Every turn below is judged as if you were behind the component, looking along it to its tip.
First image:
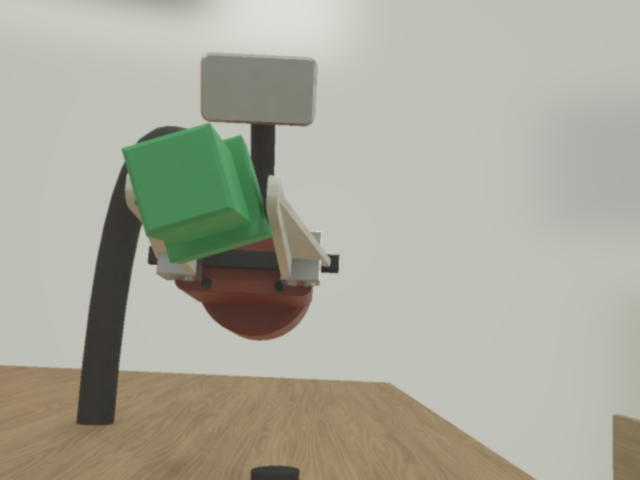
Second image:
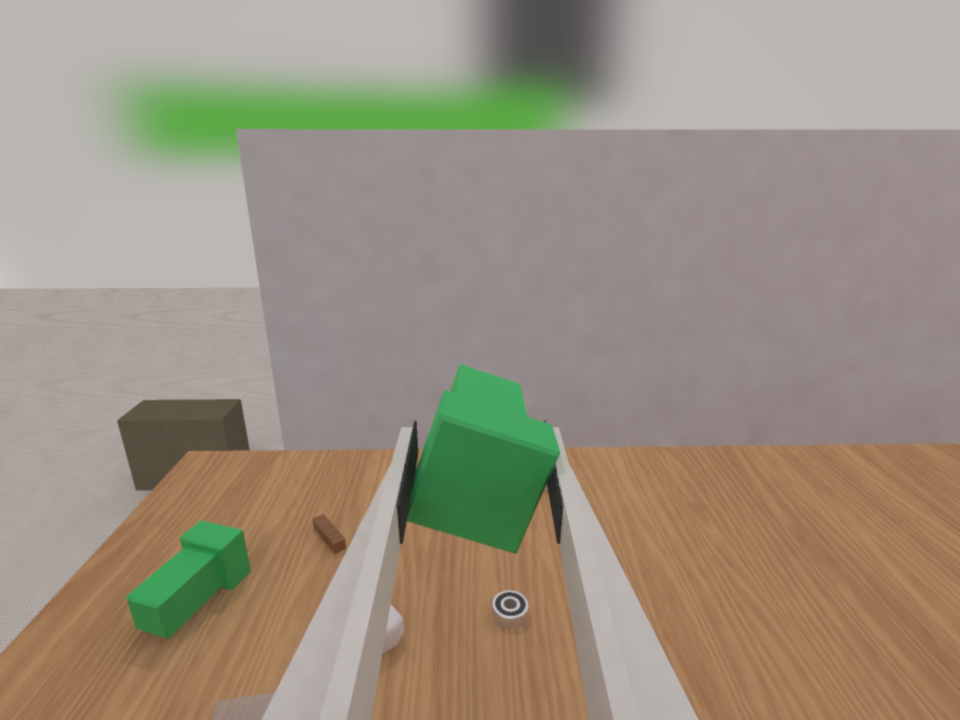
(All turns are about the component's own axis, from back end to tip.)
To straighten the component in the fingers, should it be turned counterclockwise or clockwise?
Counterclockwise

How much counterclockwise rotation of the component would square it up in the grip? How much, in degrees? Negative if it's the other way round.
19.2
